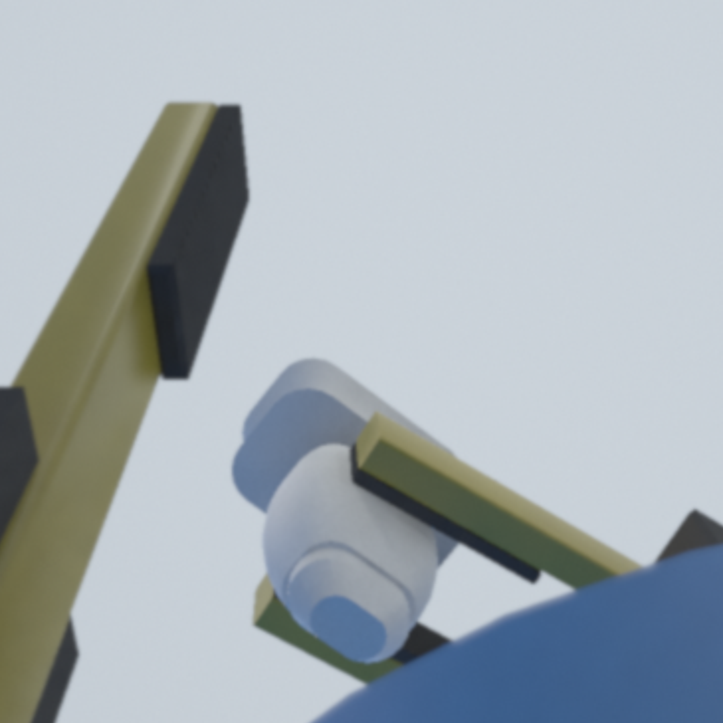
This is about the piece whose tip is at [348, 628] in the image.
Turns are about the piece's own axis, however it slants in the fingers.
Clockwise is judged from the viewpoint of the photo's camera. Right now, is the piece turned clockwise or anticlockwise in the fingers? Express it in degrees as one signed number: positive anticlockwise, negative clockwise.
-5

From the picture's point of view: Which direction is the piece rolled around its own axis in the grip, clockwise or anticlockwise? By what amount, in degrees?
Clockwise, 5°

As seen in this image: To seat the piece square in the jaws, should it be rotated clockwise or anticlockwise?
Anticlockwise

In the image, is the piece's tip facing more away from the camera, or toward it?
Toward

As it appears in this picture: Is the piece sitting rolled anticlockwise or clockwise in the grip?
Clockwise
